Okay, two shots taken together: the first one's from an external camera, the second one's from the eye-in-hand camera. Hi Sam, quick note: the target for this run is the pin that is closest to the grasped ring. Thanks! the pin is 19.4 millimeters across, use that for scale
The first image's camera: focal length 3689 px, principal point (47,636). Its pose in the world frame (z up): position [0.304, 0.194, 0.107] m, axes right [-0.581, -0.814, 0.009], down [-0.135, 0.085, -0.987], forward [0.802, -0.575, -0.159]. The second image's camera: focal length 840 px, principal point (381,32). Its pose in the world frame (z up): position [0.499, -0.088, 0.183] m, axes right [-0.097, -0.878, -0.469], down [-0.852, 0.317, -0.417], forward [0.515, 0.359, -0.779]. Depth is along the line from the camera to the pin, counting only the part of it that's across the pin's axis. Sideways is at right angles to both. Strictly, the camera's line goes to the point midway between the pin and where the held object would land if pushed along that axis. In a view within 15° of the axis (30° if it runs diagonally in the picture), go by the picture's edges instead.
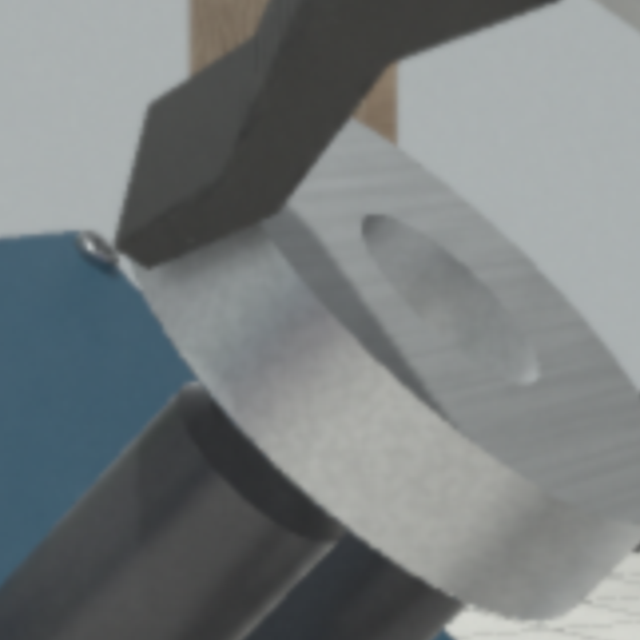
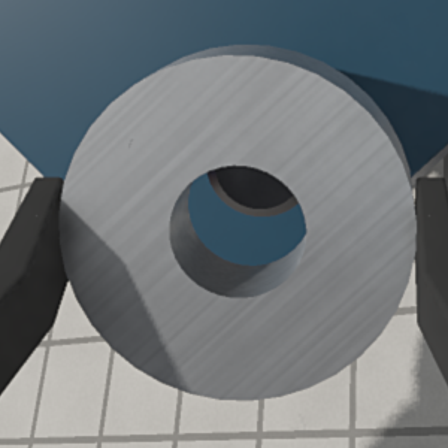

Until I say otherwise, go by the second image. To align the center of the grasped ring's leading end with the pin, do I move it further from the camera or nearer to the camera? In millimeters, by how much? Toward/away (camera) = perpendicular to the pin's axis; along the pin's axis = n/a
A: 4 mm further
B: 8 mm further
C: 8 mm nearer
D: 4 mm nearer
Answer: D
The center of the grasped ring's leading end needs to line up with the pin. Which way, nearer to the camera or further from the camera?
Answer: nearer
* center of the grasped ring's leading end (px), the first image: (355,397)
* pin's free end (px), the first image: (276,446)
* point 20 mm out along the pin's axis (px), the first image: (427,287)
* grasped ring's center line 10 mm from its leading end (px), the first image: (432,316)
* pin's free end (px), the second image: (259,165)
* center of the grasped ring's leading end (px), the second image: (250,205)
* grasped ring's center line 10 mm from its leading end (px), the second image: (240,226)
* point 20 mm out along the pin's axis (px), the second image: (240,202)
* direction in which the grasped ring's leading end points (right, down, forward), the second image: [0.00, -0.11, 0.99]
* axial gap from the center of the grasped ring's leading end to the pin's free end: 9 mm
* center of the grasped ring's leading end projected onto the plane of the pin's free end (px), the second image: (259,187)
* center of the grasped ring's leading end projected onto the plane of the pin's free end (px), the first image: (284,472)
